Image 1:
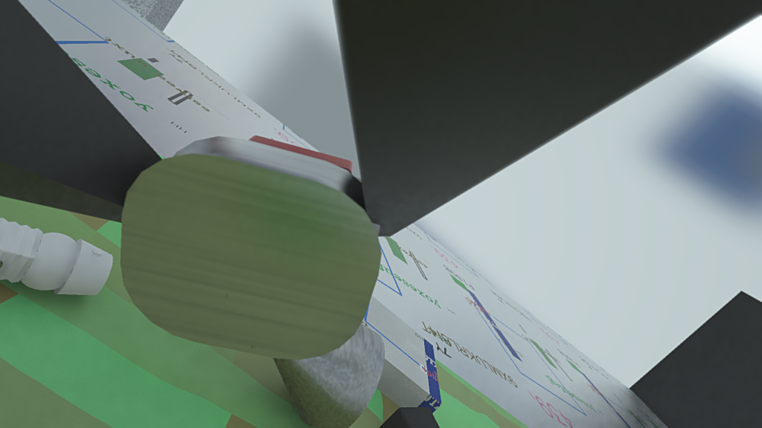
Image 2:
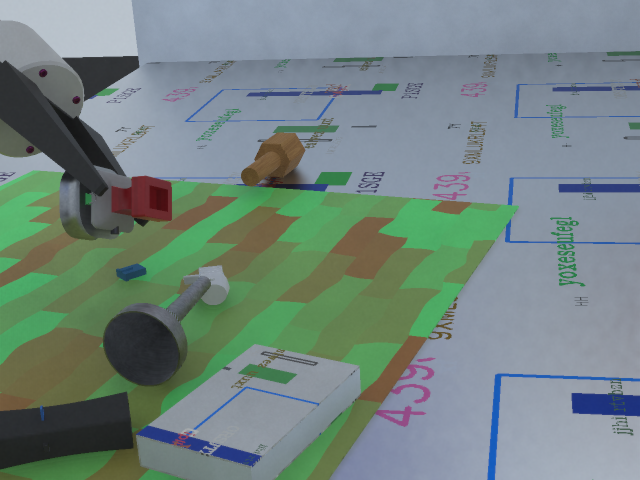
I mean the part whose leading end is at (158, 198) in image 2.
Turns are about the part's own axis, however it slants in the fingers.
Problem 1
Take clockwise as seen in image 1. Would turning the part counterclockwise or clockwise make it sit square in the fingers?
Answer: Counterclockwise
